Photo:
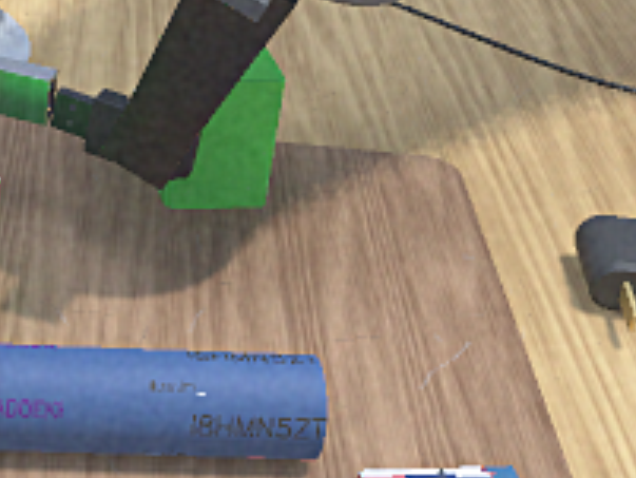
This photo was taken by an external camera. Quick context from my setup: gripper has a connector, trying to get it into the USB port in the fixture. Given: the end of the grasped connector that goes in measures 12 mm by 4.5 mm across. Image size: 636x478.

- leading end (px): [55, 106]
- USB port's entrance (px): [51, 97]
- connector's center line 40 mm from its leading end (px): [182, 151]
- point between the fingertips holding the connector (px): [139, 156]
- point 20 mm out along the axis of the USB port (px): [115, 113]
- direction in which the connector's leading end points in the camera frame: [-0.91, -0.31, 0.29]
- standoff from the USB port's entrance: 2.3 mm
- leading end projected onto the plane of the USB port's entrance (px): [48, 104]
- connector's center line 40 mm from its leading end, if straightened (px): [186, 137]

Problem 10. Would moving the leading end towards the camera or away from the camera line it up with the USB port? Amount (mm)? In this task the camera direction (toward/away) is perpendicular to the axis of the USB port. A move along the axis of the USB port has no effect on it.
Hard to tell from this view: probably between 6.0 mm towards and 10.0 mm away. I'd look again from closer, or from another side.

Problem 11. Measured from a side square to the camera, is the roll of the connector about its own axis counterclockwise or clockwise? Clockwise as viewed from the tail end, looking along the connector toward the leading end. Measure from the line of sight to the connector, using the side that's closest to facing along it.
counterclockwise

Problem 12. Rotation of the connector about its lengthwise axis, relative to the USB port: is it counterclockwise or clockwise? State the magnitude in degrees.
Can't tell exactly from this view: somewhere between 21° clockwise and 16° counterclockwise. A closer look or another angle would help.

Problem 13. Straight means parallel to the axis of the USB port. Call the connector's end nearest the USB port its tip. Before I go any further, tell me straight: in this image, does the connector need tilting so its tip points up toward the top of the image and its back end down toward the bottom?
No

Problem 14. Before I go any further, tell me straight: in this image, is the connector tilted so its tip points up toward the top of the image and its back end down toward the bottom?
Yes

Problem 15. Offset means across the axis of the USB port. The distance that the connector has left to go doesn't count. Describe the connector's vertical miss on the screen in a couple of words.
Too far down

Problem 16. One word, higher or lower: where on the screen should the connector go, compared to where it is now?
higher

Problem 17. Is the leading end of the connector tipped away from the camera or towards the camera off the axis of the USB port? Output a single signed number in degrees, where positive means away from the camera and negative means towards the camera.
1
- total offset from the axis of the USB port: 2.6 mm
